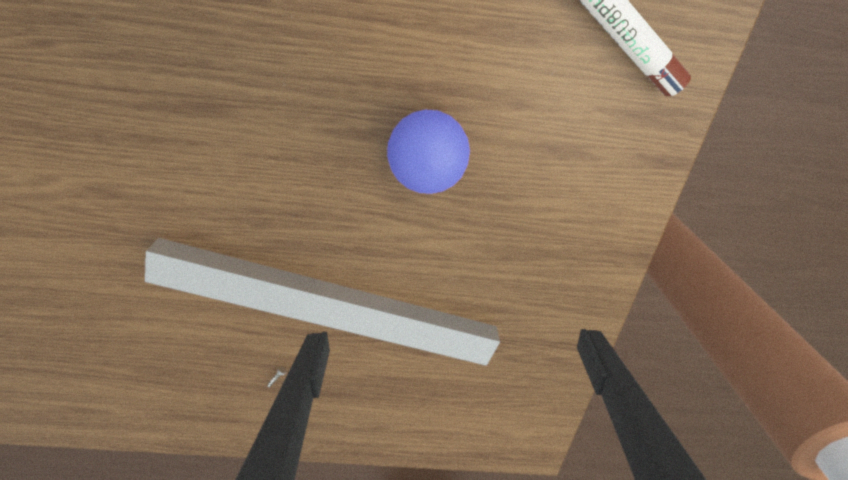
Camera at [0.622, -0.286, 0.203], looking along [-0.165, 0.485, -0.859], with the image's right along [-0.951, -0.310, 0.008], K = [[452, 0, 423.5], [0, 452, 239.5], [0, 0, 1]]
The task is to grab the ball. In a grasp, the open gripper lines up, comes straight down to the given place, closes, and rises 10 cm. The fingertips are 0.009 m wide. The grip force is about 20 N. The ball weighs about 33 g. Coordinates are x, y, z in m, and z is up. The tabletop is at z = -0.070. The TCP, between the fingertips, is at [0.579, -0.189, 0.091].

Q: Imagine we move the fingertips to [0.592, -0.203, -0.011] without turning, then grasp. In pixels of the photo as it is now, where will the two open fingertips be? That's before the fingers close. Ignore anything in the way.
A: [344, 174] and [507, 172]

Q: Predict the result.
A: The fingers miss it, and close on air.

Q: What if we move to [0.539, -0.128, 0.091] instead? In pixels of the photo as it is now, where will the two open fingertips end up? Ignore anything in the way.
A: [394, 468] and [594, 466]

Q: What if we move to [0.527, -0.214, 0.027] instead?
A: [479, 225] and [664, 223]
